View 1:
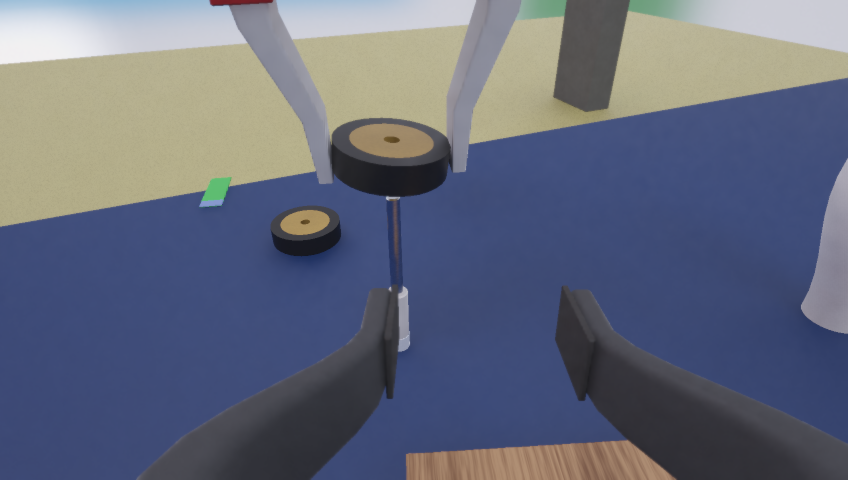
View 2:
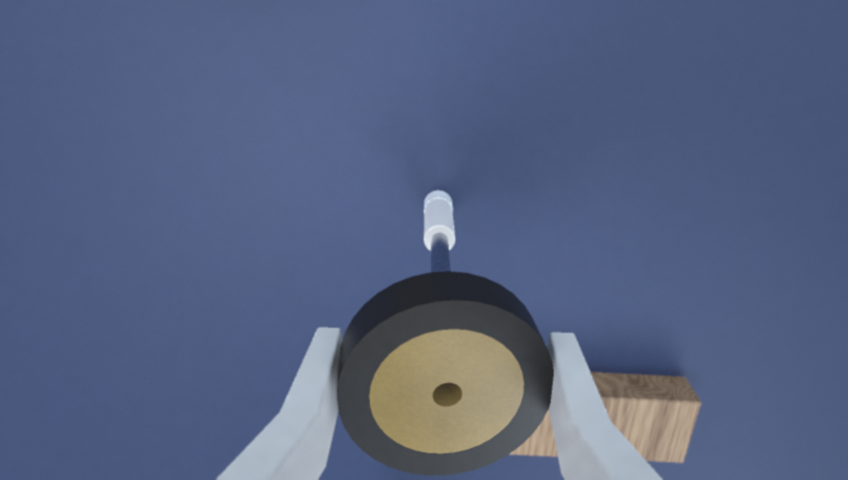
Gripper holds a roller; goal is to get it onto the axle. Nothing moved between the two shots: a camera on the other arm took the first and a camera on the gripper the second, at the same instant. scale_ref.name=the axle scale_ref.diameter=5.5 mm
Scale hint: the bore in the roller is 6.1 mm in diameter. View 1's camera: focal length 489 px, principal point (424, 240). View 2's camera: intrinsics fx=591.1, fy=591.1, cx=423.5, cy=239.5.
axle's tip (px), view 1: (392, 196)
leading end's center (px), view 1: (389, 169)
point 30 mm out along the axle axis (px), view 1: (389, 123)
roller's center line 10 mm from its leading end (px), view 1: (391, 145)
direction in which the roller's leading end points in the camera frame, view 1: [-0.10, 0.82, 0.56]
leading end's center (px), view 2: (440, 357)
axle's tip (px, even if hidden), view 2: (442, 320)
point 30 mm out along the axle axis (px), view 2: (446, 403)
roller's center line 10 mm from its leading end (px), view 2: (446, 387)
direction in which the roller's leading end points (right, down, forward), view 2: [-0.10, -0.42, 0.90]
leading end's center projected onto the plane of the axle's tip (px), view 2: (439, 327)
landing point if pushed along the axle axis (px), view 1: (391, 198)
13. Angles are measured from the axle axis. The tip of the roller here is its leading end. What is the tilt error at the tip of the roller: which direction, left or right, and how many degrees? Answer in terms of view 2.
Left, 6°
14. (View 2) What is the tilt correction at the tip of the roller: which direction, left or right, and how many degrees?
Right, 6°
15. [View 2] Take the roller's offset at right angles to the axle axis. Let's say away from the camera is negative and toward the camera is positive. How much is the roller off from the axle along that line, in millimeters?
-1.8 mm
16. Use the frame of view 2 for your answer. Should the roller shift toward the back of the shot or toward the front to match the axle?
Toward the front
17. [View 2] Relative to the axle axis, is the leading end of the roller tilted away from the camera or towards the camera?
towards
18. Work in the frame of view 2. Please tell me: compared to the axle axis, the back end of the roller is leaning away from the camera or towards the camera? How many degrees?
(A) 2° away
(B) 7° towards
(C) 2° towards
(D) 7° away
A
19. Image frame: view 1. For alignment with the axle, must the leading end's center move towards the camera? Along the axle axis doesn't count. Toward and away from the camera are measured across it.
no
